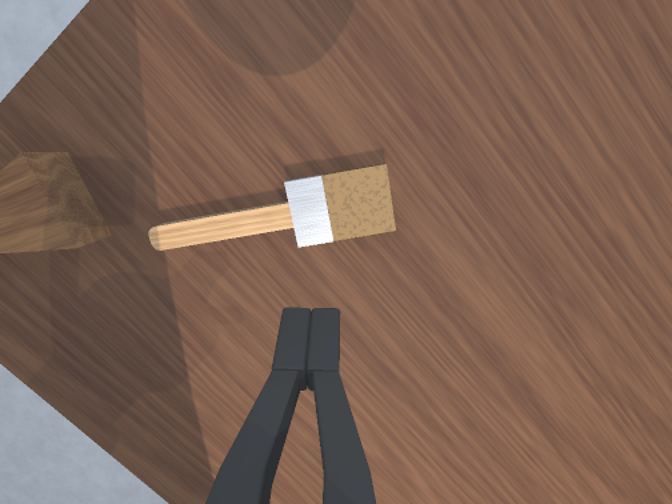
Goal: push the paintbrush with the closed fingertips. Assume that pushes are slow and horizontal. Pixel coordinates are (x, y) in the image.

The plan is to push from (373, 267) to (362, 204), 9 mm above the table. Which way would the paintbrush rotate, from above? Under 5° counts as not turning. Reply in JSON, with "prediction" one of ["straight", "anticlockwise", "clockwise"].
{"prediction": "anticlockwise"}
